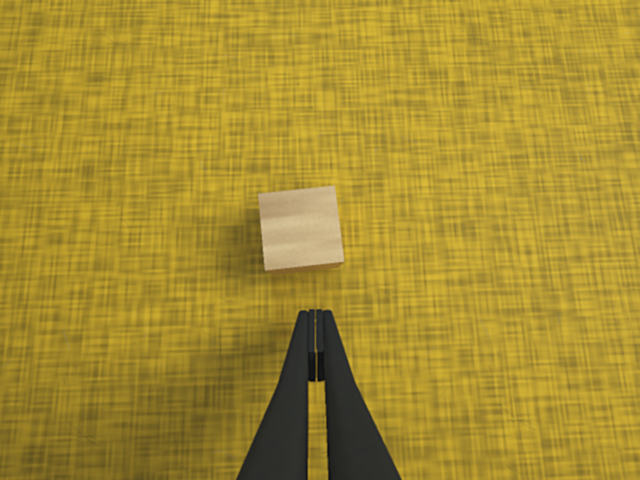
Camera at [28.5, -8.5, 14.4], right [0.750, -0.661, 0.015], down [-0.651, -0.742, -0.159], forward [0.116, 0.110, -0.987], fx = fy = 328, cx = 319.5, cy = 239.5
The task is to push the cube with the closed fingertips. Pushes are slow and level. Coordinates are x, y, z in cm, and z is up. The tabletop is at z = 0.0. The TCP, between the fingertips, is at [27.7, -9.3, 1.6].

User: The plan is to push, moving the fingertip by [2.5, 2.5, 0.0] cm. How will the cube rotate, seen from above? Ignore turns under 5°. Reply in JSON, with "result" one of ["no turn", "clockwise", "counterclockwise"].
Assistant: {"result": "counterclockwise"}

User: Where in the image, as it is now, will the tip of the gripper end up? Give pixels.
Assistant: [322, 231]
